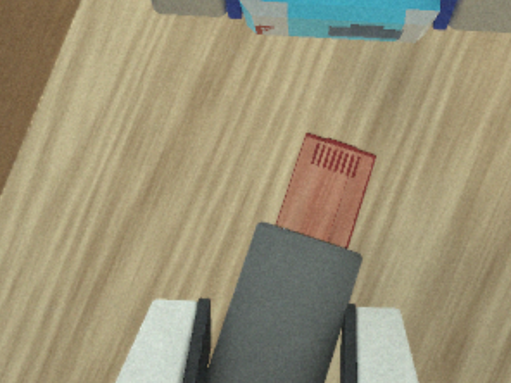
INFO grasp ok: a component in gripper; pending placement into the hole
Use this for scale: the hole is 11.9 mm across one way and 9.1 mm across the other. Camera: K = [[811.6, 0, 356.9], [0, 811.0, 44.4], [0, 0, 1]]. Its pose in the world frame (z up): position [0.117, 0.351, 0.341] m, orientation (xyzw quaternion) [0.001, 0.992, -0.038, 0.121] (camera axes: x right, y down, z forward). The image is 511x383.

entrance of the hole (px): [365, 32]
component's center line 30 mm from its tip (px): [279, 334]
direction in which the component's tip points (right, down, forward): [0.30, -0.93, 0.23]
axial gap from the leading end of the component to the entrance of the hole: 1.8 cm
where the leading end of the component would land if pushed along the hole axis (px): [345, 33]
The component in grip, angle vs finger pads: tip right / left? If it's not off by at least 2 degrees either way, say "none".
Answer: right
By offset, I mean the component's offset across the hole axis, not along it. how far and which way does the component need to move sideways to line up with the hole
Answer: 3 mm right
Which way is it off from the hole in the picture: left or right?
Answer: Left
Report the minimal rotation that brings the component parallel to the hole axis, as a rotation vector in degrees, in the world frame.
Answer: [-5, -2, 14]
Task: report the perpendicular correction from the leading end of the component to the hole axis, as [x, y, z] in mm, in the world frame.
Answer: [-3.2, 0.0, 0.0]
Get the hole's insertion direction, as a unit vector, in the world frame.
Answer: [0.00, -0.99, -0.14]
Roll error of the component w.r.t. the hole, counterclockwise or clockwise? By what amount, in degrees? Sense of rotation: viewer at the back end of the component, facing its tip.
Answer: 0 degrees
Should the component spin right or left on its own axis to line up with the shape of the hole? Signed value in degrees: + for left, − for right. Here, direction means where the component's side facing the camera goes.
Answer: 0
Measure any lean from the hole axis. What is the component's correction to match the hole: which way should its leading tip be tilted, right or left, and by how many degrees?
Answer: Left, 15 degrees
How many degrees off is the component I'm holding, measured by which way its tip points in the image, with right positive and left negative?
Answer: 15°
